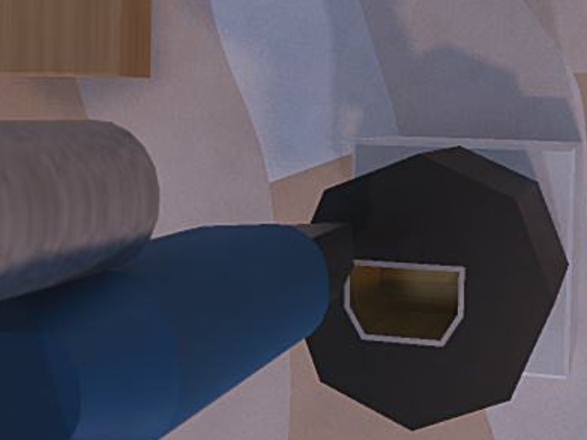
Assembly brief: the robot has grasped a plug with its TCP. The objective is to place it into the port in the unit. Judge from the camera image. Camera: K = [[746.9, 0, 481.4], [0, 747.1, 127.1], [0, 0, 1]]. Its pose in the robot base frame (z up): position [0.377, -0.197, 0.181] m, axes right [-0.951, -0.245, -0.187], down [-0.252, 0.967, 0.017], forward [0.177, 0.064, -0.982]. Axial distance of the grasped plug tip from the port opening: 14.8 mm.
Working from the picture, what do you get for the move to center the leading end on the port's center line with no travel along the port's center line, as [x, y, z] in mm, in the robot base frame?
[-14.2, 6.2, 0.0]
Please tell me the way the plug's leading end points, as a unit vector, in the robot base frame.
[0.00, 0.00, -1.00]
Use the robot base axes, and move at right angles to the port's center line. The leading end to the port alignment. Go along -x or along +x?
-x
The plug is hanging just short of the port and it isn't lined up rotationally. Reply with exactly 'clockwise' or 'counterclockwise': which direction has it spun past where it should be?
counterclockwise
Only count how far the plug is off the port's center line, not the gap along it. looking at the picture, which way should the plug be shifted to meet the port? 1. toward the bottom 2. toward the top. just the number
1
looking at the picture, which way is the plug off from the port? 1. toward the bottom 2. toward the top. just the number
2
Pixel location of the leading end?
(297, 260)
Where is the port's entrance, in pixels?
(403, 302)
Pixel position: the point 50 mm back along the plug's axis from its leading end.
(45, 372)
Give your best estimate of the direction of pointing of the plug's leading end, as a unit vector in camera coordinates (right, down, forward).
[0.19, -0.02, 0.98]
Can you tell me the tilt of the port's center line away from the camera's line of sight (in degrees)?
22 degrees
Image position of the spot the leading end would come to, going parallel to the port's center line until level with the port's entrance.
(334, 243)
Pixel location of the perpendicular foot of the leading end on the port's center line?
(374, 327)
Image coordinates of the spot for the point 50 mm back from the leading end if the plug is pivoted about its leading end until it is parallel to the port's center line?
(45, 372)
